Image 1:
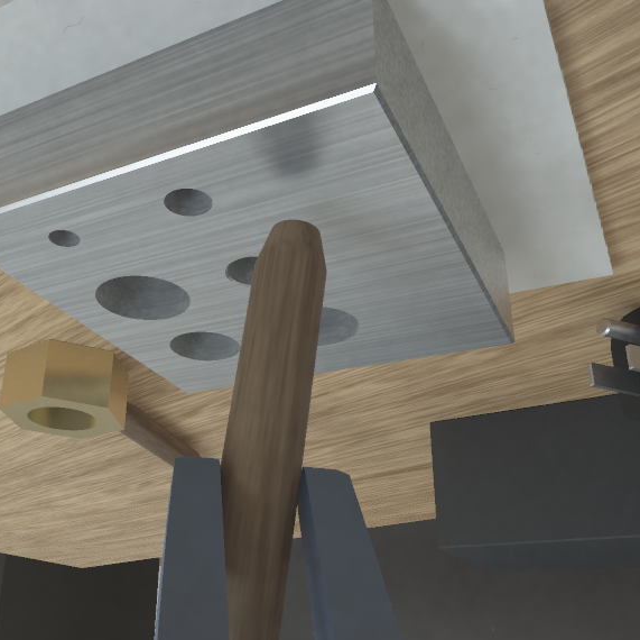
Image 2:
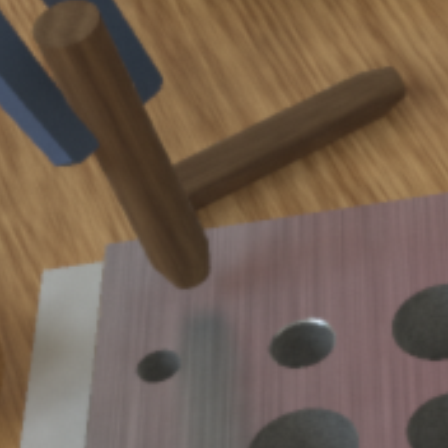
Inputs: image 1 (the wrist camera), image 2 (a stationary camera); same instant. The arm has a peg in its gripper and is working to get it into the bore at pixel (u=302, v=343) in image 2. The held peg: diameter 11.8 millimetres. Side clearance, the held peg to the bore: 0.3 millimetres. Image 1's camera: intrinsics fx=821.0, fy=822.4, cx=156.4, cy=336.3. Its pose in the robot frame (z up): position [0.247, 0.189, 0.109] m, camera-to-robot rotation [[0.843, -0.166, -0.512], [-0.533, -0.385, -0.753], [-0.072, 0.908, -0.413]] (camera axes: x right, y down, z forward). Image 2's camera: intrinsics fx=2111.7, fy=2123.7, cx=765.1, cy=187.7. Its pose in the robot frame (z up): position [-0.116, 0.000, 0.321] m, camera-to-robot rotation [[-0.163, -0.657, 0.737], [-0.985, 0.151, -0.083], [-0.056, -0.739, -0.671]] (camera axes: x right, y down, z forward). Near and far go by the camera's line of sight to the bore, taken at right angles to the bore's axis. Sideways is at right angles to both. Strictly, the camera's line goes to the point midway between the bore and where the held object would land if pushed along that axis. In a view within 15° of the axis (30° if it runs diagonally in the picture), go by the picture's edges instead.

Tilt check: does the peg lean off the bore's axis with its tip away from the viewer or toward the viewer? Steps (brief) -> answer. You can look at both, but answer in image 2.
If it were straight, the peg would be seen about 49° from end-on
It's seen about 44° from end-on
Its rear end leans 49 - 44 = 5° toward the viewer, so its tip points away from the viewer
So: away

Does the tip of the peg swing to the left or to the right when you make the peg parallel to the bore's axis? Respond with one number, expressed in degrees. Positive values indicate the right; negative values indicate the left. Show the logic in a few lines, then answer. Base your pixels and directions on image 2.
Tip at [190, 272]
50 mm back along its center line: [102, 97]
If it were straight, that would be at [124, 75]
The difference has a component of 26.7 px to the left
At about 5.74 px/mm, that's 26.7 / 5.74 = 4.7 mm
Its rear end leans asin(4.7 / 50) = 5° that way, so its tip points to the right
So: -5

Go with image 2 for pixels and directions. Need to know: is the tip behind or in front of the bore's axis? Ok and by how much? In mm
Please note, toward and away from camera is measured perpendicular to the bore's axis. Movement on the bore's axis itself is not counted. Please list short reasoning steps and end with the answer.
Image 2: tip at [190, 272], bore at [302, 343]
Image 1: tip at [295, 233], bore at [257, 272]
Let g be the gap along the axis, d the offset away from image 2's camera, and s the offset to the right in image 2
s ≈ -16.4 mm
In image 2 it looks 19.7 mm out along the axis: 0.72 g + 0.69 d + 0.02 s = 19.7
In image 1 it looks -6.7 mm out along the axis: 0.87 g - 0.31 d + 0.38 s = -6.7
Solving: g = 7.1 mm, d = 21.6 mm
So: 21.6 mm behind
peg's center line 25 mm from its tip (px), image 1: [275, 368]
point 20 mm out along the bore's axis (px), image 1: [255, 364]
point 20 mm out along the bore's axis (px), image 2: [281, 269]
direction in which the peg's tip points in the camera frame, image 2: [0.11, 0.66, 0.75]
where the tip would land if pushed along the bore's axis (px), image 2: [198, 298]
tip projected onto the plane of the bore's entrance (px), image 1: [295, 198]
